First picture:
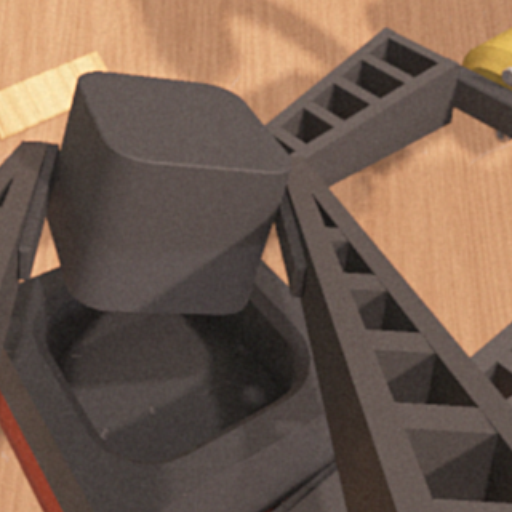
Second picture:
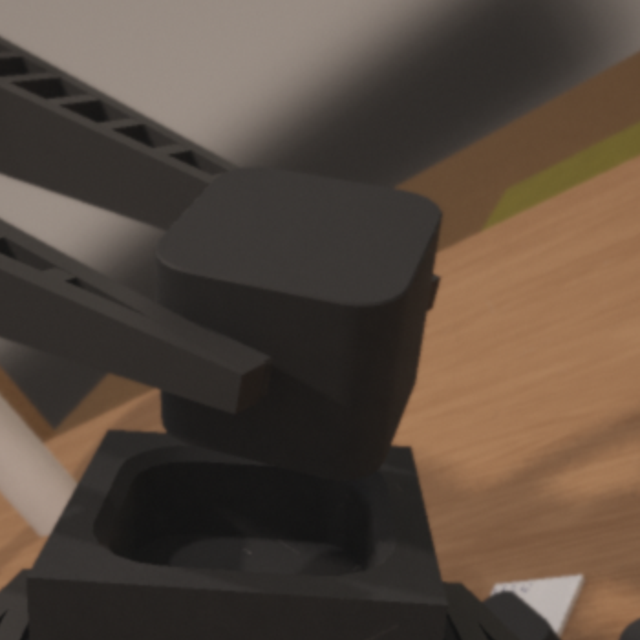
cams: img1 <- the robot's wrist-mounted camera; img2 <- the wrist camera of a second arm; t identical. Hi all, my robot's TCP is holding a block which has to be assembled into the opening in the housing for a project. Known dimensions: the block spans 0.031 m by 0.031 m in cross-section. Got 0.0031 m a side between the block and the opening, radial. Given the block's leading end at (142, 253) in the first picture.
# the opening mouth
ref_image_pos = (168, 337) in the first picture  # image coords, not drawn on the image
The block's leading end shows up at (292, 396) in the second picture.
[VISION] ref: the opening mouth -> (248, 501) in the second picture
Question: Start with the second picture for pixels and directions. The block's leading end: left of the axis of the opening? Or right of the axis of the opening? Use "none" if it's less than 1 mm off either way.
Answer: right
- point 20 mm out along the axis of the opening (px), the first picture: (168, 250)
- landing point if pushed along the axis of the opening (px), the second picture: (287, 498)
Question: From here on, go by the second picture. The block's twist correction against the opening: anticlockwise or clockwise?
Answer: The twist correction is anticlockwise.
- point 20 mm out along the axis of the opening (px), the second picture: (253, 369)
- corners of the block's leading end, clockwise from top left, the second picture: (228, 319), (424, 361), (372, 492), (146, 435)
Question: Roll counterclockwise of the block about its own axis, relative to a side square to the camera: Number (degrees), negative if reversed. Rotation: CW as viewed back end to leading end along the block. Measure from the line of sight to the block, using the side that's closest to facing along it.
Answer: -16
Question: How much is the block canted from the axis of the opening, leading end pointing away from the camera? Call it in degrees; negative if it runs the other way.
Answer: 17
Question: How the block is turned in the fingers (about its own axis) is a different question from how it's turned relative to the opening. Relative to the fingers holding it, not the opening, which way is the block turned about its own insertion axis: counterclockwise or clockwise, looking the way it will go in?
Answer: Counterclockwise
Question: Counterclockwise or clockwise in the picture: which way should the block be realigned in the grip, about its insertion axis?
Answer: clockwise
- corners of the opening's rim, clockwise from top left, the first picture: (27, 309), (199, 237), (321, 368), (127, 473)
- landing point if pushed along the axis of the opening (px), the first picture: (143, 320)
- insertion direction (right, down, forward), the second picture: [-0.03, 0.93, 0.37]
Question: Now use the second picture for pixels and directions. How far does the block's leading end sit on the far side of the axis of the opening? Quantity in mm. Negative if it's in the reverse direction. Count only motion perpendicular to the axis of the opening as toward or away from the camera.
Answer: 1.7
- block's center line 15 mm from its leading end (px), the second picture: (298, 304)
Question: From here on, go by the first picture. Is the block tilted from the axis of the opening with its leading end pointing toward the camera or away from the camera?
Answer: toward
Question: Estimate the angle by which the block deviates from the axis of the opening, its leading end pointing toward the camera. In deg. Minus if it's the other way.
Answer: 10
